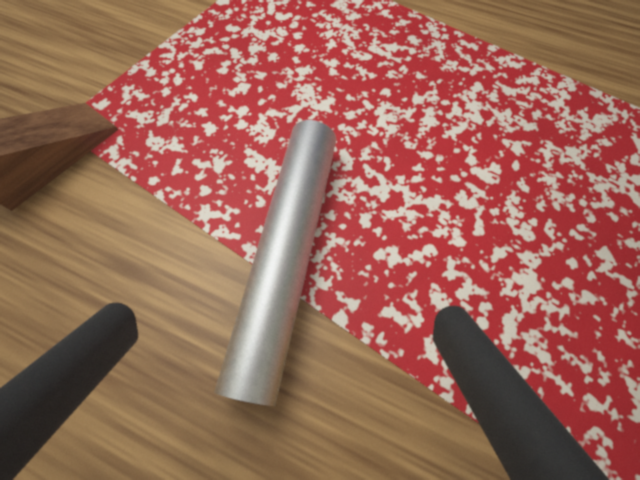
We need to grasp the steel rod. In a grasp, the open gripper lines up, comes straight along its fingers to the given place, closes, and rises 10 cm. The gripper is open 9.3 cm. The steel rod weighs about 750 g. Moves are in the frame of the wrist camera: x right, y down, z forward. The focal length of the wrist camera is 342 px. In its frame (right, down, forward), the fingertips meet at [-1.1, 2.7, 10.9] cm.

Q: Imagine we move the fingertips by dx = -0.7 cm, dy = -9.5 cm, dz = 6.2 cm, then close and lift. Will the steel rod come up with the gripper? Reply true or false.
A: false

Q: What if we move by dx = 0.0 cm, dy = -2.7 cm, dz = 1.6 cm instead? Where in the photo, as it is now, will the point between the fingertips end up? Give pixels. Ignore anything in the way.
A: [290, 238]

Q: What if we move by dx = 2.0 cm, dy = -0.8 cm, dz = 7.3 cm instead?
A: [337, 276]

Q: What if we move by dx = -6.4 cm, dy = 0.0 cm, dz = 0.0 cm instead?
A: [86, 323]

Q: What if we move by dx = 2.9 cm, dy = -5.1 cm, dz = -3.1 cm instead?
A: [400, 135]
